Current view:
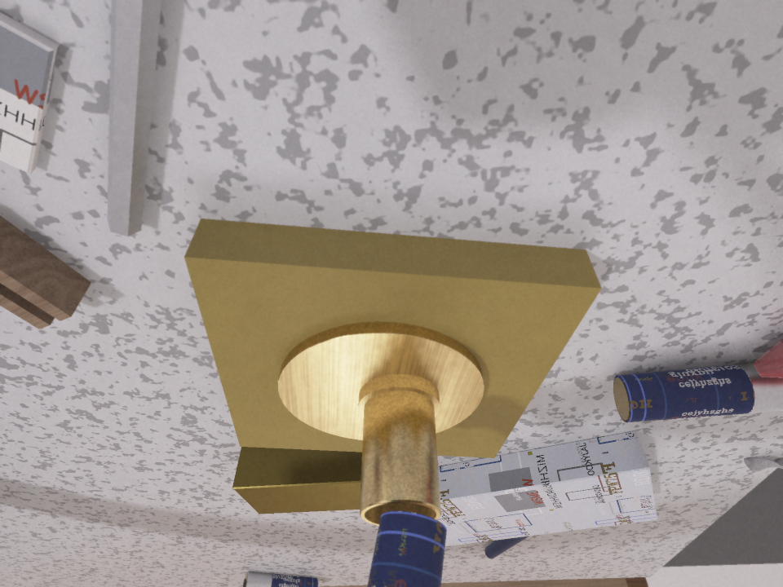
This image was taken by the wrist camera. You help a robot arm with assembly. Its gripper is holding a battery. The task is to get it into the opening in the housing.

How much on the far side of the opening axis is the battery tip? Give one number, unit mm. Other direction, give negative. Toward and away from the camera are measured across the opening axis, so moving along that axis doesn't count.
-6.2
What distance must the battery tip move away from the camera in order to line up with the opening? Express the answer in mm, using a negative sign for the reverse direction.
+6.2
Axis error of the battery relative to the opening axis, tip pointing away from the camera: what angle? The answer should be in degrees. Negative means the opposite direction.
-1
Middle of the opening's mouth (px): (400, 515)
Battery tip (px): (413, 522)
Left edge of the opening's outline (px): (364, 515)
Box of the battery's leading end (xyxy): [381, 509, 446, 534]
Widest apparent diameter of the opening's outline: 72 px
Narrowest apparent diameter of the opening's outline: 24 px
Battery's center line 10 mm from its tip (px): (407, 562)
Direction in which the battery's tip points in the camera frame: [0.19, -0.74, 0.65]
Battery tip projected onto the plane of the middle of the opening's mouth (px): (413, 508)
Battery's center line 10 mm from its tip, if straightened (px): (414, 563)
